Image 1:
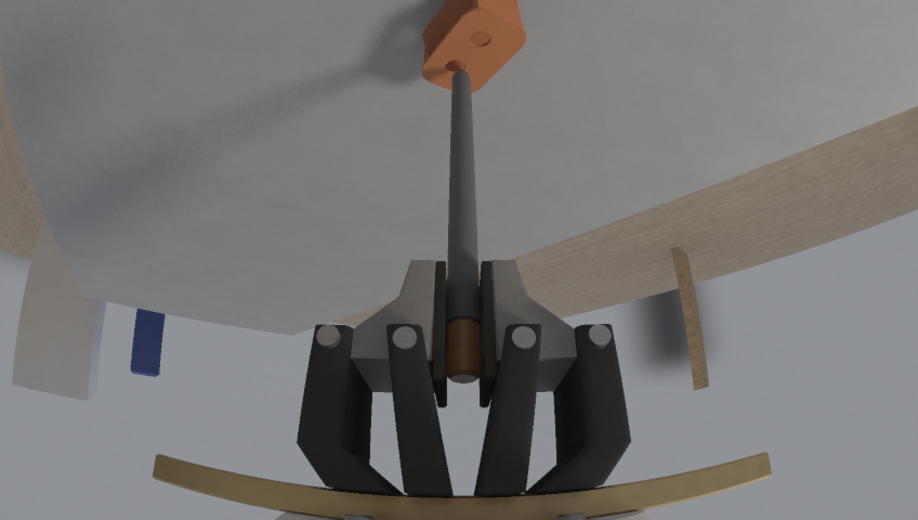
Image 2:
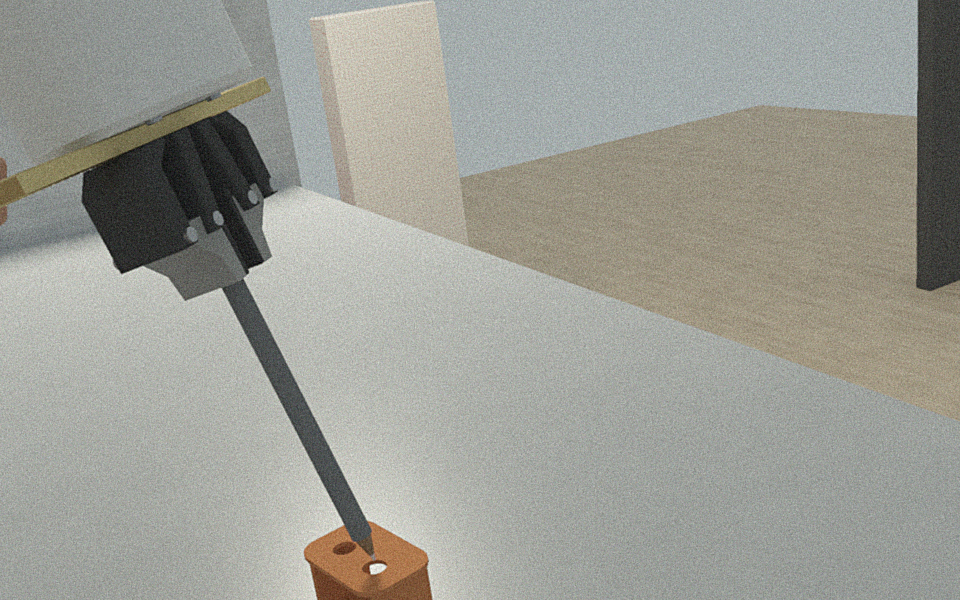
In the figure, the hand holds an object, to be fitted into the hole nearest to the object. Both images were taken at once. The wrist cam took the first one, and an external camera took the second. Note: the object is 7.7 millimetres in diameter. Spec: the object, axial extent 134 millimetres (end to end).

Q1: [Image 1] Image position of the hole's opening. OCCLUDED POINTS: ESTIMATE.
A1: x=455, y=67

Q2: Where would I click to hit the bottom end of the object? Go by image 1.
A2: x=461, y=67

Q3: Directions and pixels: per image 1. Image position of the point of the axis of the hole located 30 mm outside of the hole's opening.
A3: x=458, y=117

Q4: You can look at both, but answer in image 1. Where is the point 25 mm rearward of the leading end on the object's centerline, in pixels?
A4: x=461, y=96

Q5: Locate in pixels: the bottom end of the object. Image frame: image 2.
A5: x=374, y=559

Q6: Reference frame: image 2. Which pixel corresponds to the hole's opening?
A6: x=374, y=566

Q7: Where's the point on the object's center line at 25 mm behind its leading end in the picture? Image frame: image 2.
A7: x=344, y=500

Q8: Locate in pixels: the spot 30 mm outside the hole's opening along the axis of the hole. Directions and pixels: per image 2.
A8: x=360, y=490

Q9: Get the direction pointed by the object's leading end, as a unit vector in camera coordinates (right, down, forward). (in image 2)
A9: [0.39, 0.88, 0.25]

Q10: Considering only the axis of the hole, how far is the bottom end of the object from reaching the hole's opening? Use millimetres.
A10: 1.2 mm

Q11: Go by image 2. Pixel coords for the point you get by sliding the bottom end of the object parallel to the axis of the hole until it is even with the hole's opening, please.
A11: x=375, y=562

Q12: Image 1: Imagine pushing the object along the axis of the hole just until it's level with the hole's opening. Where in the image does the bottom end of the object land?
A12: x=461, y=65

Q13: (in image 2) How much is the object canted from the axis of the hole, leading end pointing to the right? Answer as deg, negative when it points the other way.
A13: 15

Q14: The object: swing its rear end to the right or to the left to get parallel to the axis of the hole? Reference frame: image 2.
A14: right

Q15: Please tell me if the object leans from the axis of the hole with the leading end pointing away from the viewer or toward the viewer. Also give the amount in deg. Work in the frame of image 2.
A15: 5° toward

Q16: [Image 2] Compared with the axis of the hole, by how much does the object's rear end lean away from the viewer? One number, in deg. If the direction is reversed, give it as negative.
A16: 5

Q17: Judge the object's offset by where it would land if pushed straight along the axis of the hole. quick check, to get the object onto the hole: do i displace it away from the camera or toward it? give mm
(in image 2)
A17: toward the camera, 2.6 mm

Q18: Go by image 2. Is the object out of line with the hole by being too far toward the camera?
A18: No

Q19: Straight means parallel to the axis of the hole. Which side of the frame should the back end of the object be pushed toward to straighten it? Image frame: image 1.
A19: Right
